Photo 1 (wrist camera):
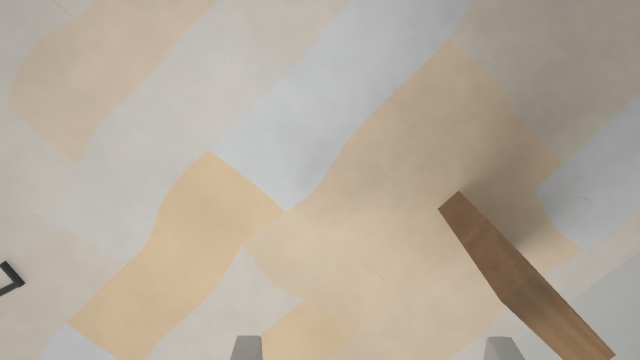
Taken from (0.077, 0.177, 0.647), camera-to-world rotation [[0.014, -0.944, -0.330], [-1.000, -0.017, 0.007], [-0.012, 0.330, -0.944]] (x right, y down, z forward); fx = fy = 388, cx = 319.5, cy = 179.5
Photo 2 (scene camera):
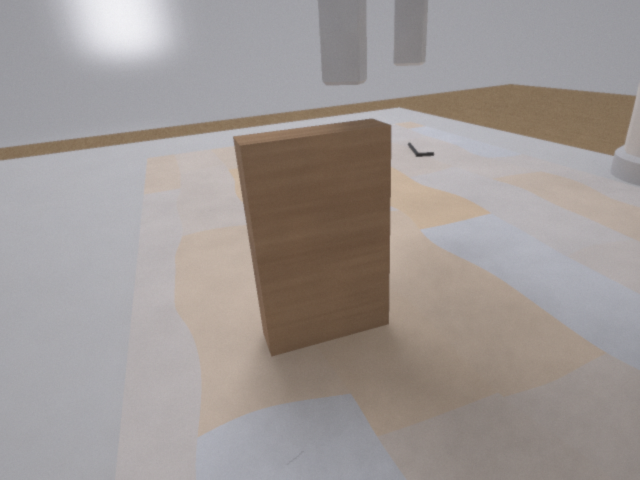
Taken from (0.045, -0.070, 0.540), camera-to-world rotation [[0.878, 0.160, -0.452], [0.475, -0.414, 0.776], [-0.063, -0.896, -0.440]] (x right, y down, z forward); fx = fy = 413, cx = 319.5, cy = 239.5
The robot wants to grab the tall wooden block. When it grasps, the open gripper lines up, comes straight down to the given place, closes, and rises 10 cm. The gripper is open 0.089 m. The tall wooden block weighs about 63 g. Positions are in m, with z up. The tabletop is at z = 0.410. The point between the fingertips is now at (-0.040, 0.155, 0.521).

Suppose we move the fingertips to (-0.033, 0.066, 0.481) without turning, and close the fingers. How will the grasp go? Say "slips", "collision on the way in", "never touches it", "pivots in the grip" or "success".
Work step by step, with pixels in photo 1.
Open fingertips: (454, 283) and (635, 283)
Their height above the table: 0.071 m
Way in: clear.
The fingers overlap it by 0.026 m from their tips.
Width at the pads: 0.043 m
Once gripped, the pads press on it head-on.
Weight: about 63 g
Center of mass: (509, 267), 0.008 m horizontally from the middle of where it's gripped
The pads can hold that.
Answer: success

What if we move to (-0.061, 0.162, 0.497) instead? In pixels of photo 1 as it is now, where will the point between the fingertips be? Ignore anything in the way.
(349, 349)

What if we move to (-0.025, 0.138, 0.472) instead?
(396, 256)
